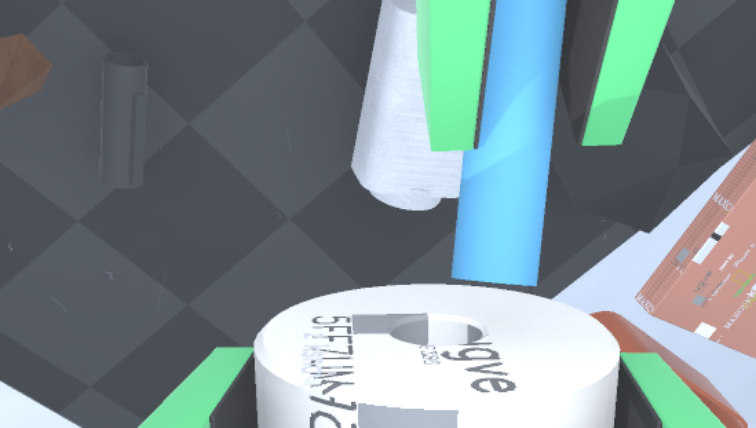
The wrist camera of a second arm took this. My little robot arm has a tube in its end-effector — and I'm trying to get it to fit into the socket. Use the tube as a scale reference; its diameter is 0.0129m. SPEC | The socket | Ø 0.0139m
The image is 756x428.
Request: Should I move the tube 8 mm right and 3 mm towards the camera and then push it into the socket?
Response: No. That move goes the wrong way. Tilt the tube's back end 4° left and 14° towards the camera, pivoting on its tip. Move the tube 8 mm left and 3 mm towards the camera. Then slide it straight in.
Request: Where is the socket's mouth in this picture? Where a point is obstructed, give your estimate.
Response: (437, 329)
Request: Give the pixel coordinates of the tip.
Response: (493, 281)
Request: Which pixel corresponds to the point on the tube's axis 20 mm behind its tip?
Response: (507, 147)
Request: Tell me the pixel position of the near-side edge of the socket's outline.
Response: (435, 344)
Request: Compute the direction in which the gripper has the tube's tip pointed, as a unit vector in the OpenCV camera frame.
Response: [-0.10, 0.99, 0.08]
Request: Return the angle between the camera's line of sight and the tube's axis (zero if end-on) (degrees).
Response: 89
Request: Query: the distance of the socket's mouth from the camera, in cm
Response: 13.0 cm
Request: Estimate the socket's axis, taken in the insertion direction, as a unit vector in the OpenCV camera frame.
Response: [-0.02, 0.95, 0.31]
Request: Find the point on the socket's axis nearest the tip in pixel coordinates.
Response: (438, 284)
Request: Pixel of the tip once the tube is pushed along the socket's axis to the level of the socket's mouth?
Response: (492, 325)
